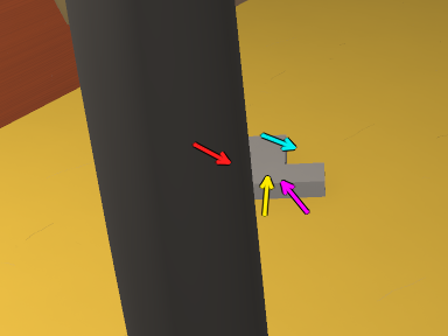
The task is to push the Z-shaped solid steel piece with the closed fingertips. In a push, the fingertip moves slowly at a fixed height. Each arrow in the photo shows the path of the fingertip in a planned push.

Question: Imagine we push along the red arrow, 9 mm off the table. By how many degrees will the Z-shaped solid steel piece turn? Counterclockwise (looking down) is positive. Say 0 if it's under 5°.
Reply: 12

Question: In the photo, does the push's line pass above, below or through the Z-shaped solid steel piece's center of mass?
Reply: Below it

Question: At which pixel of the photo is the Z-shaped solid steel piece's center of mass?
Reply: (268, 165)

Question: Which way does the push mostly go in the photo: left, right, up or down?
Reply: right
